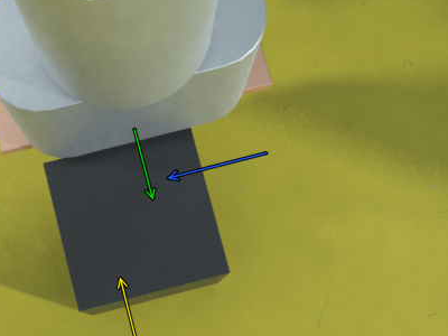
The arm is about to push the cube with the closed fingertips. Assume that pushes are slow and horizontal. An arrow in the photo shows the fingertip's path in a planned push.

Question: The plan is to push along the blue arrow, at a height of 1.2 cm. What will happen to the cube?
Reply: It slides, and turns counterclockwise by about 20° (seen from above).
